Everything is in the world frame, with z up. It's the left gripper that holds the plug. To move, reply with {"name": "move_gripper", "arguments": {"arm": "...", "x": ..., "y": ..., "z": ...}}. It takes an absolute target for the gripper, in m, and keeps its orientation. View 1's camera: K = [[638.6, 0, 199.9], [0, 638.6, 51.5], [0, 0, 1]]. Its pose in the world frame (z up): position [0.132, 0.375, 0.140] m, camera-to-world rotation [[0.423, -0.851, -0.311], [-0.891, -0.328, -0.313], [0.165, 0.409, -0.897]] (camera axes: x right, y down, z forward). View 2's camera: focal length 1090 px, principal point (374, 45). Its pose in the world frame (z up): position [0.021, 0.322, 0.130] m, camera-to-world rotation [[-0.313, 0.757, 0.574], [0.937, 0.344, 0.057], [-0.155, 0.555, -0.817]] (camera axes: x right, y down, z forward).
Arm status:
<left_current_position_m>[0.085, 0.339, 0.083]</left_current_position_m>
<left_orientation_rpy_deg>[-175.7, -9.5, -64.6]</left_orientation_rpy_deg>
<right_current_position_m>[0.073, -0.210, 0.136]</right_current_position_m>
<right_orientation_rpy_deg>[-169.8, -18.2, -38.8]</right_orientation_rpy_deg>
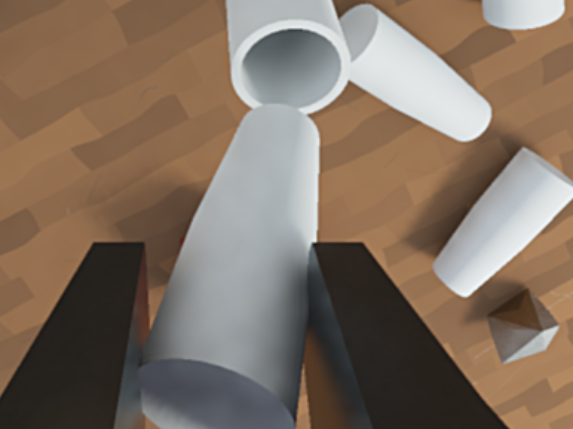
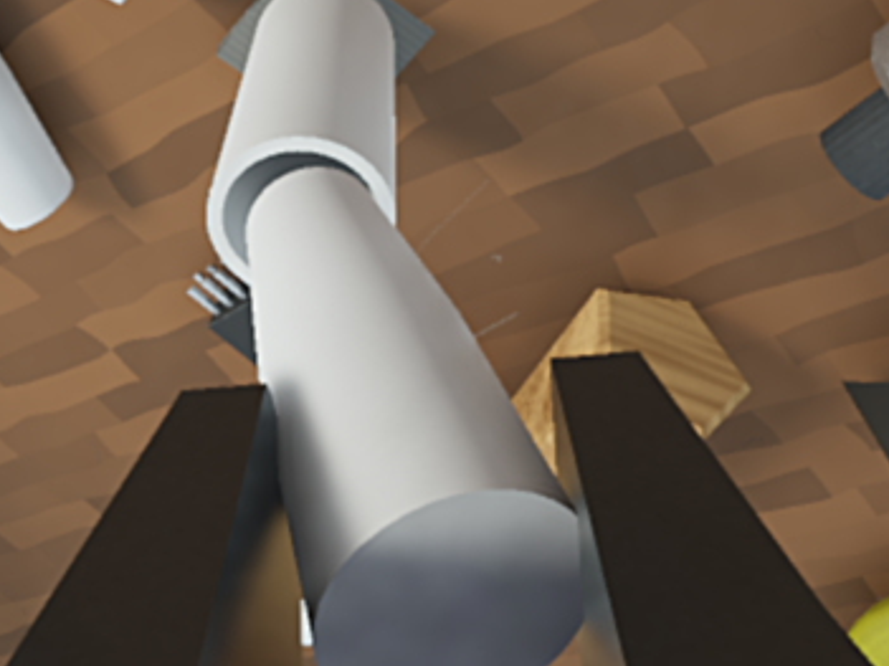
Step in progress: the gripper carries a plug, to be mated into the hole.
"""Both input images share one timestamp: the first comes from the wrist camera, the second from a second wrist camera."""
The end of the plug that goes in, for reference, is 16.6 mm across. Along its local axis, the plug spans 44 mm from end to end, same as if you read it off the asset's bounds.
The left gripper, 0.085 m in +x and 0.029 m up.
{"name": "move_gripper", "arguments": {"arm": "left", "x": 0.170, "y": 0.339, "z": 0.112}}
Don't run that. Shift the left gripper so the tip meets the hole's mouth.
{"name": "move_gripper", "arguments": {"arm": "left", "x": 0.093, "y": 0.338, "z": 0.075}}
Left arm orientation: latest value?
[-175.7, -9.5, -64.6]
